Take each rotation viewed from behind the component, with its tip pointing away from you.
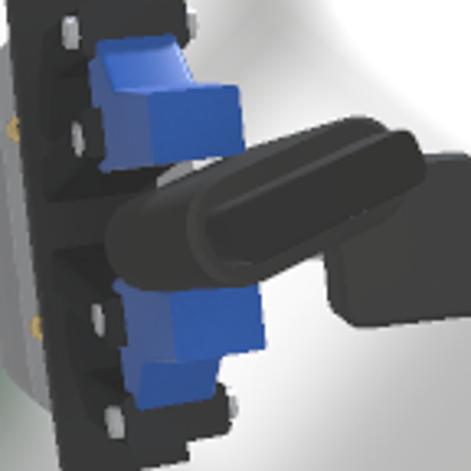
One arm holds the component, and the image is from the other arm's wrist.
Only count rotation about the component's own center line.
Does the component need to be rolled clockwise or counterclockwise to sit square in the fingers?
Counterclockwise
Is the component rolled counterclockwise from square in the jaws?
No
